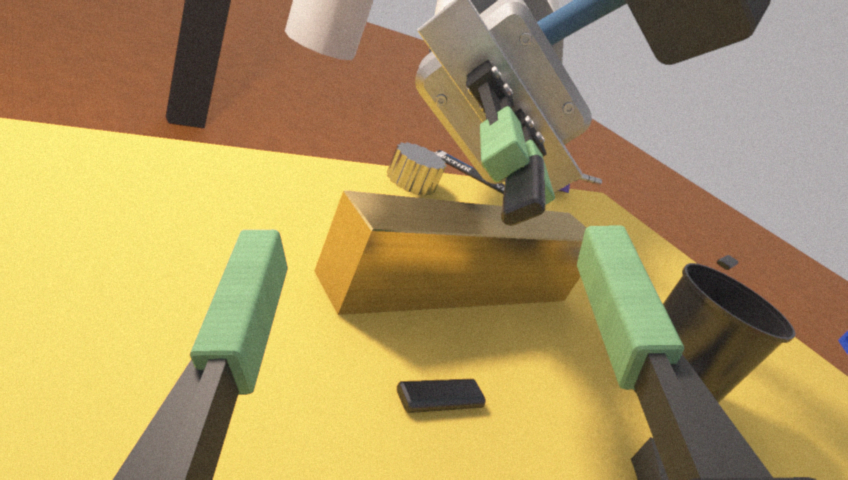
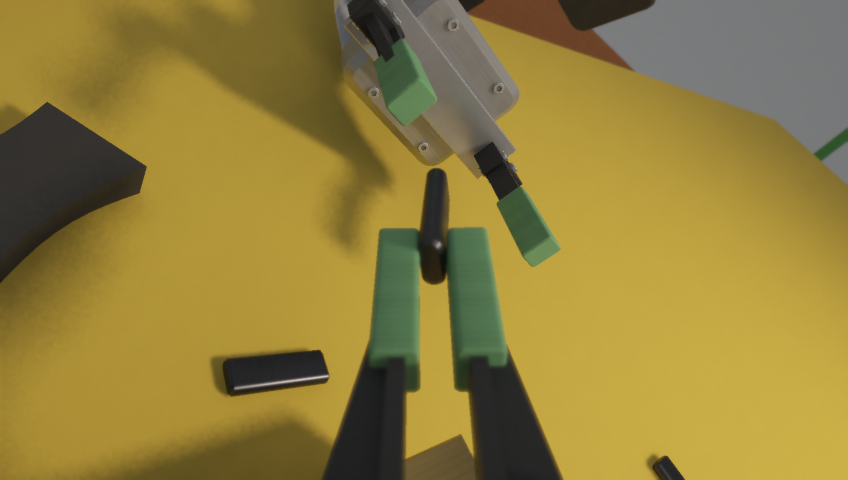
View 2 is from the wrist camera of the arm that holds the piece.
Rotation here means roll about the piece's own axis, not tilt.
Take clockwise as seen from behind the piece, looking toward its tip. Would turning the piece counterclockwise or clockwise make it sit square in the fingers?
Clockwise

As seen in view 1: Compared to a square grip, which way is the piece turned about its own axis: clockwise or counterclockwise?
Clockwise

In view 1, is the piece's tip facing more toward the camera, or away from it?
Toward

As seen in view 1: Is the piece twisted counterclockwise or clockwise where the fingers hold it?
Clockwise

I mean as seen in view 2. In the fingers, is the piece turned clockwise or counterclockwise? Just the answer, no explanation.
Counterclockwise
